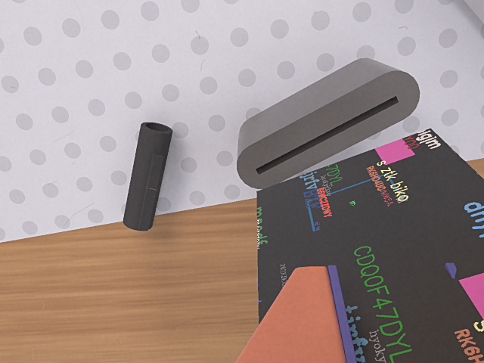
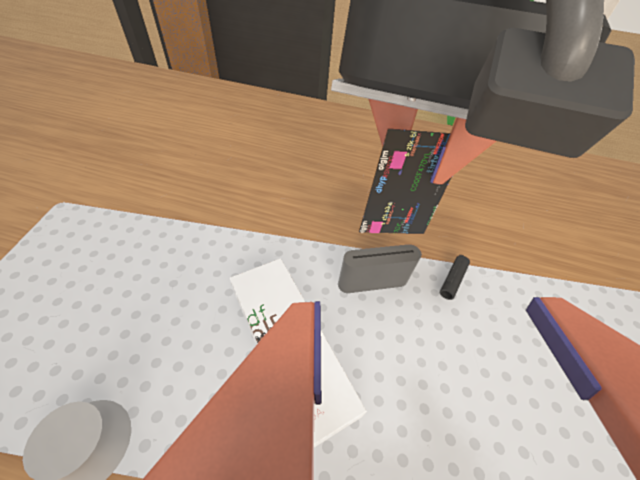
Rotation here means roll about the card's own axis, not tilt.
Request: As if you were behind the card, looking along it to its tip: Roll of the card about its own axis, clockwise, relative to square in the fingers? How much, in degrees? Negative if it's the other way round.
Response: -22
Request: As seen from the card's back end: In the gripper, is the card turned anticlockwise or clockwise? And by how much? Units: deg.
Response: 22° anticlockwise
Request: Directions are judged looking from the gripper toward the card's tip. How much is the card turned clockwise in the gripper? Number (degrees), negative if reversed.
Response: -22
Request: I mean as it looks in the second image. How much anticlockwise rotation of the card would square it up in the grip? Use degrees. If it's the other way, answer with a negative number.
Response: -22
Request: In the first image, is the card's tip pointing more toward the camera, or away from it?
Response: Away
